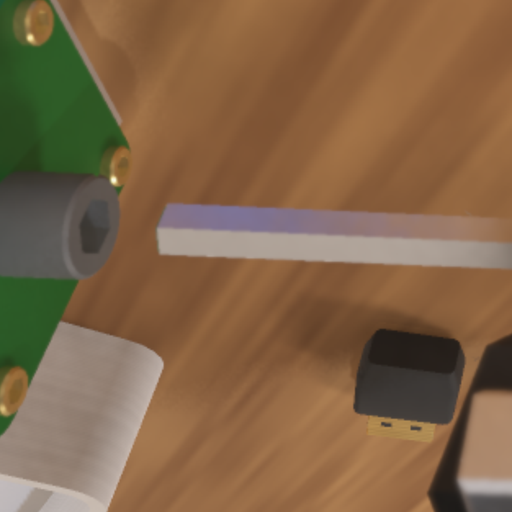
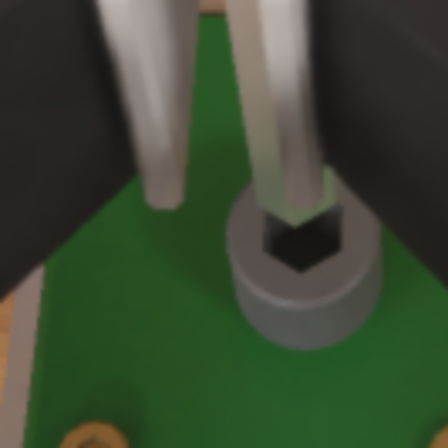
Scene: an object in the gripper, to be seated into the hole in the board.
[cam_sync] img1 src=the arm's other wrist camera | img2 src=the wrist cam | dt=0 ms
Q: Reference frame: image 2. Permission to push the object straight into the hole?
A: Yes. It's lined up and straight, so slide it straight in.
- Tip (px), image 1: (166, 229)
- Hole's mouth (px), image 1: (95, 226)
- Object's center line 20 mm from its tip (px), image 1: (356, 237)
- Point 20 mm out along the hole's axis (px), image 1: (286, 234)
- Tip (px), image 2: (297, 185)
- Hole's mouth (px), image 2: (303, 228)
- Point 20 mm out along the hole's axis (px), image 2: (287, 107)
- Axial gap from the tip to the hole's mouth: 7.4 mm
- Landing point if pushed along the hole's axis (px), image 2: (302, 227)
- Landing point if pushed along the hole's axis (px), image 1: (95, 226)
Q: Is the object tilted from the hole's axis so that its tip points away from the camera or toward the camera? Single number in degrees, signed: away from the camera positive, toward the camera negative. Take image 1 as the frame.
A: 0
